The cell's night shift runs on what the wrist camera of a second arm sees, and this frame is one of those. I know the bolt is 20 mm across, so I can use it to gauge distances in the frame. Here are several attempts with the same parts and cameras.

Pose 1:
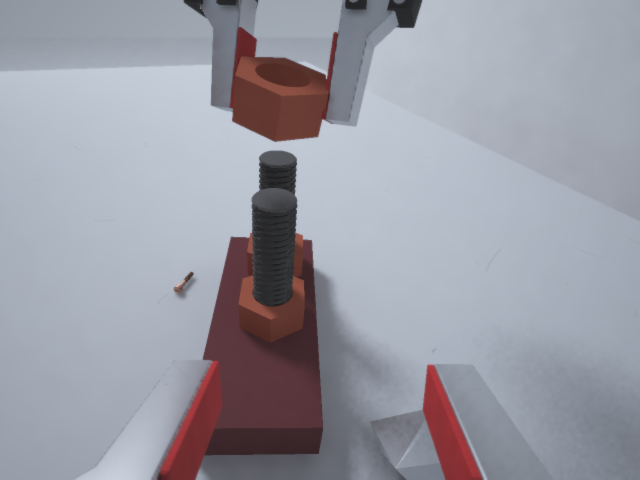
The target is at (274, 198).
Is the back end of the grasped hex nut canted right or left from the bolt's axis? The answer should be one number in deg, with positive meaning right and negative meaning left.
7
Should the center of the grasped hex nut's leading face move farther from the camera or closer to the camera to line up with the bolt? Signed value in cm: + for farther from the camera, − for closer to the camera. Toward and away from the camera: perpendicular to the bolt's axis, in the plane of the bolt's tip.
-0.6

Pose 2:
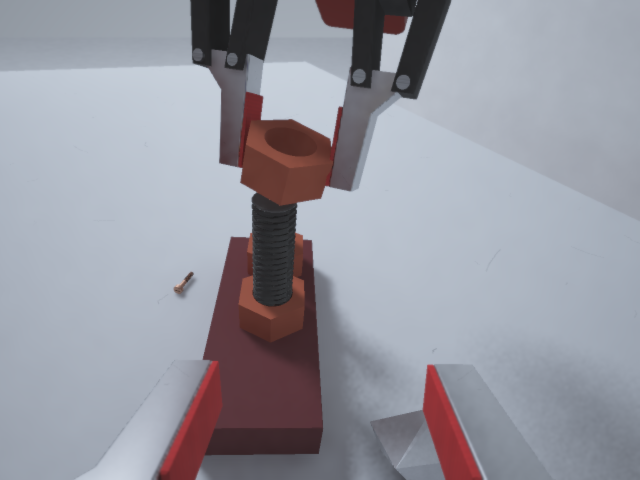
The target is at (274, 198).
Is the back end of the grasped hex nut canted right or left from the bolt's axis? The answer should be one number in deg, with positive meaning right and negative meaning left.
9
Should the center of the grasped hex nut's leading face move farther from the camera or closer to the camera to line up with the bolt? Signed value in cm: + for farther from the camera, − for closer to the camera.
0.1

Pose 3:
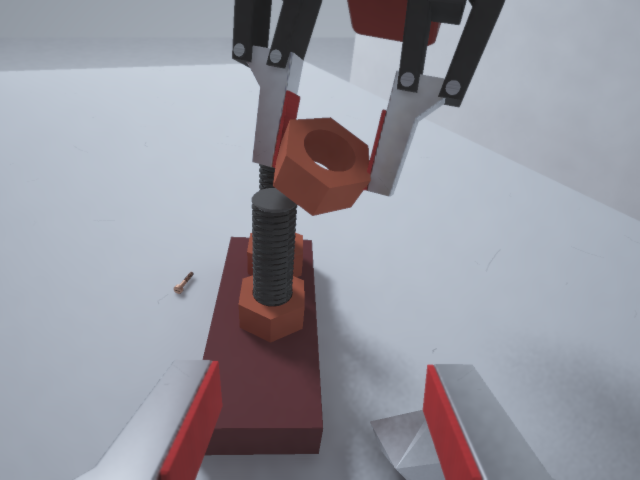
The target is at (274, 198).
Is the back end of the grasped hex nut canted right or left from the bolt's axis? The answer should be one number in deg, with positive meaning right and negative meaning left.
16
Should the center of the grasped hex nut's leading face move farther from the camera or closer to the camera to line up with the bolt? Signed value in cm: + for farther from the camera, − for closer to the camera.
0.5
